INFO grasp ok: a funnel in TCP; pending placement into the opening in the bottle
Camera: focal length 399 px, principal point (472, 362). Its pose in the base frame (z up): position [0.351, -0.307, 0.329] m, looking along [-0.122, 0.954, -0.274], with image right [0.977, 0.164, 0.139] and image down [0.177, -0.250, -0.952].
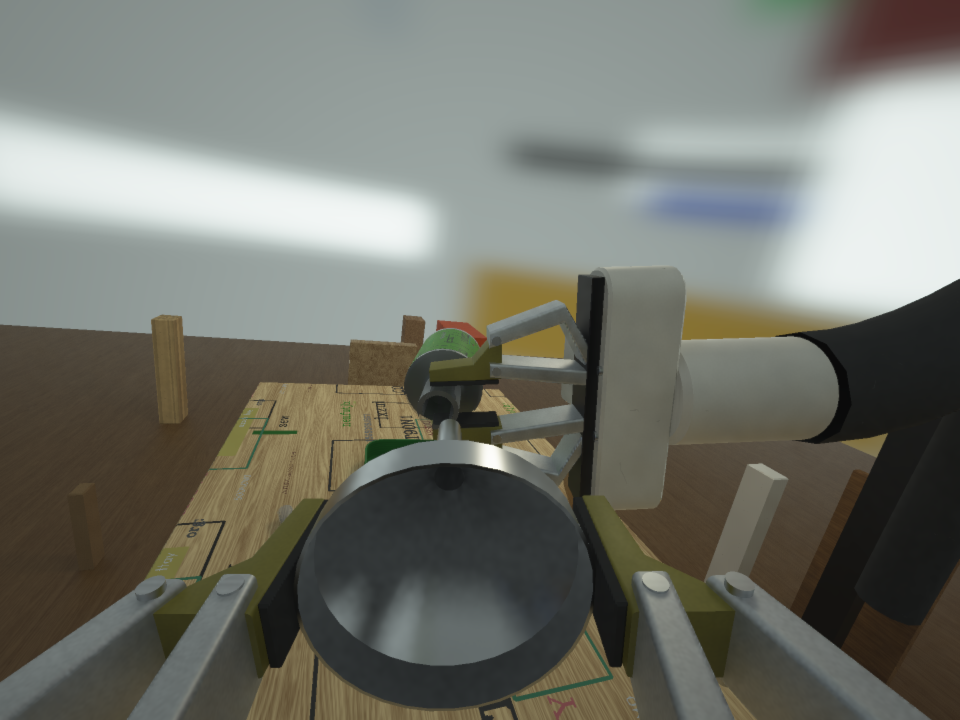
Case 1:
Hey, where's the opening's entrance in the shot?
(437, 410)

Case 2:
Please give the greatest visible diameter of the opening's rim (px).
31 px

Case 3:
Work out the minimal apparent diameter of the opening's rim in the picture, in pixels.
29 px

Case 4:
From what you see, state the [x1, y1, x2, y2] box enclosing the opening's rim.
[422, 395, 453, 424]

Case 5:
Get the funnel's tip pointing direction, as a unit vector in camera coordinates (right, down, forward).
[-0.05, -0.25, 0.97]

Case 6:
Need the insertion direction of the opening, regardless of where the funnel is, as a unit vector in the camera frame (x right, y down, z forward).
[0.01, -0.27, 0.96]

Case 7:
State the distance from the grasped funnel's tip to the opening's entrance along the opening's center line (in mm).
25.0 mm

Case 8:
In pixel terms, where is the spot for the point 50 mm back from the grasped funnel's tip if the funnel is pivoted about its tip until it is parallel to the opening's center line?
(438, 501)

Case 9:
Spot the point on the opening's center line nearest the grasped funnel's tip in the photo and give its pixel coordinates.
(431, 433)

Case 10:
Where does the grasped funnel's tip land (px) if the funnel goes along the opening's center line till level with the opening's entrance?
(453, 406)

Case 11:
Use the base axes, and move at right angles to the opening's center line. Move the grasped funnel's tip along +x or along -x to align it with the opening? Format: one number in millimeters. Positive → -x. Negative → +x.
7.0

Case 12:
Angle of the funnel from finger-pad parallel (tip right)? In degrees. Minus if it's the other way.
-4

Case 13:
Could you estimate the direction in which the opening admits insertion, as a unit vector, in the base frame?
[-0.15, 0.99, 0.00]

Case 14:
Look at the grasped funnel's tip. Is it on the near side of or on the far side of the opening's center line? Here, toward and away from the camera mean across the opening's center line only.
Near side

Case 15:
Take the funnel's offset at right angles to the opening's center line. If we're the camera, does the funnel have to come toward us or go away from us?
away from us

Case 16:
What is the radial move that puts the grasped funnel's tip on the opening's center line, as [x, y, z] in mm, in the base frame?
[-7.0, -1.1, -3.0]

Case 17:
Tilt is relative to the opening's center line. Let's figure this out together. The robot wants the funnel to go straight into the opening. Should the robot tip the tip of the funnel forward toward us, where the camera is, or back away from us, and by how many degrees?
Forward toward us, 2 degrees.

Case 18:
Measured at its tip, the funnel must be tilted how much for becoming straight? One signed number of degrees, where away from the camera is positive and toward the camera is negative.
-2°

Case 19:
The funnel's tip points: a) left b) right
a

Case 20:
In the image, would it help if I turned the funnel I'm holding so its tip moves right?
Yes

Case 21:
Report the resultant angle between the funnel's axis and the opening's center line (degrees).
4°
